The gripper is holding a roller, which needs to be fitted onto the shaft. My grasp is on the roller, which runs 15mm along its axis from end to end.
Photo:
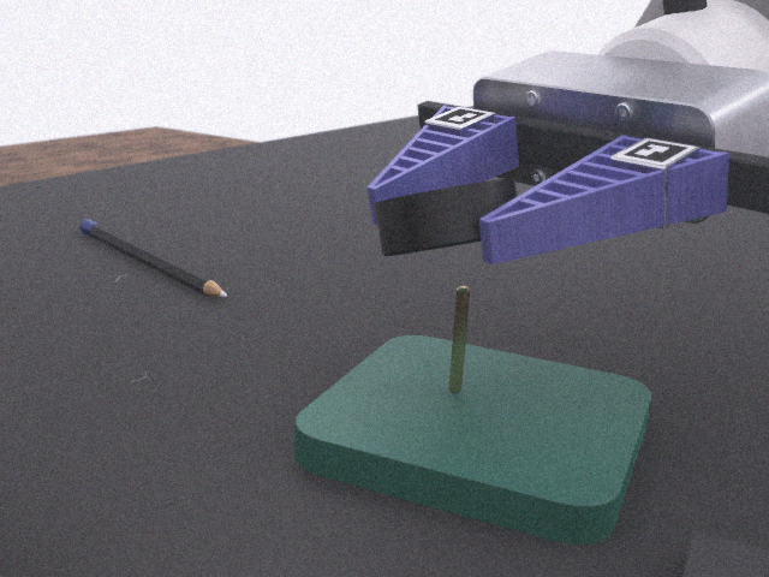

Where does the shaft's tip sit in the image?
[463, 287]

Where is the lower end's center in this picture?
[452, 244]

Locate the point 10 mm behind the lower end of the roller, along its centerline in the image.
[446, 209]

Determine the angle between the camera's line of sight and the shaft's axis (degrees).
72

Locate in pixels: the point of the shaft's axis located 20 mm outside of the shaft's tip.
[469, 218]

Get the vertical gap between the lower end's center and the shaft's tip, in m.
0.0134

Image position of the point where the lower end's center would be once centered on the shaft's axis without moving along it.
[467, 241]

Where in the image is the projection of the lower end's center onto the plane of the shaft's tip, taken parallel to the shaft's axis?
[448, 290]

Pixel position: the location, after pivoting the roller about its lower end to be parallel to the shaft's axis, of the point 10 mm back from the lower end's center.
[455, 209]

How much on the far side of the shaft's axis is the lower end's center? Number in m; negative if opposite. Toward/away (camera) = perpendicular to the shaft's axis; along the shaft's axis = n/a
-0.0045

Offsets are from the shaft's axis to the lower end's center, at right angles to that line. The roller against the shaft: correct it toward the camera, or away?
away

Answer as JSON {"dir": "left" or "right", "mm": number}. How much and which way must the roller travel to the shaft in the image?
{"dir": "right", "mm": 4.1}

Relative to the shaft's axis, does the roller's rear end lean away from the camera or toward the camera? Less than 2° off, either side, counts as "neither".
away

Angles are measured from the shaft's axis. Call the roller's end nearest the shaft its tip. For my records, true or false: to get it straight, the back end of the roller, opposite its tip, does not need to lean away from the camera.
True

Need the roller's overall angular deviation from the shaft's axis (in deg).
20
